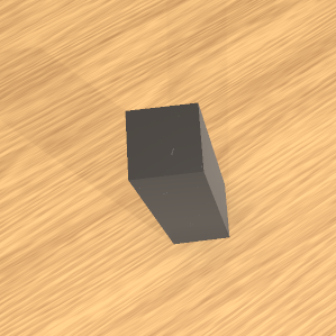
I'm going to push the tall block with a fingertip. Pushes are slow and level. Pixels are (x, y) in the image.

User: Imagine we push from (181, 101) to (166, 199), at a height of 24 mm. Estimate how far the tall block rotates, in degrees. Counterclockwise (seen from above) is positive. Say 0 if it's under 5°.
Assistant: 35
